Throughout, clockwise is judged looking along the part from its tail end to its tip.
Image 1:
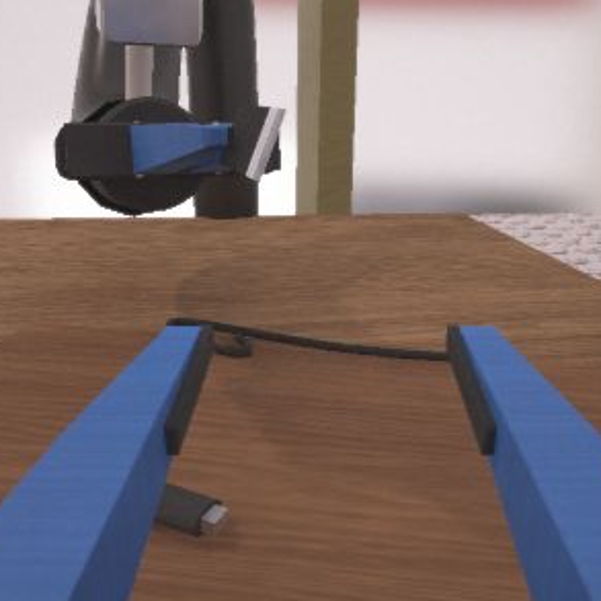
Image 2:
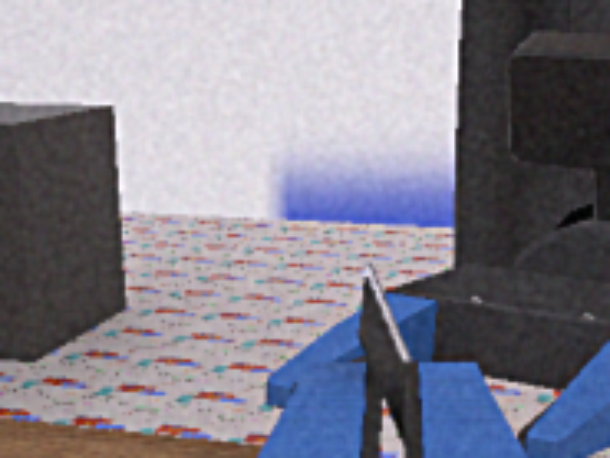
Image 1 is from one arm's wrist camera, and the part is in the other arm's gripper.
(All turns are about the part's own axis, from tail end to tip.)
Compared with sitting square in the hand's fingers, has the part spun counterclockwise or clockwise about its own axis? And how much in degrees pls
Counterclockwise, 21.4°
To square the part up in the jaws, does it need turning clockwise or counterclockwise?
Clockwise
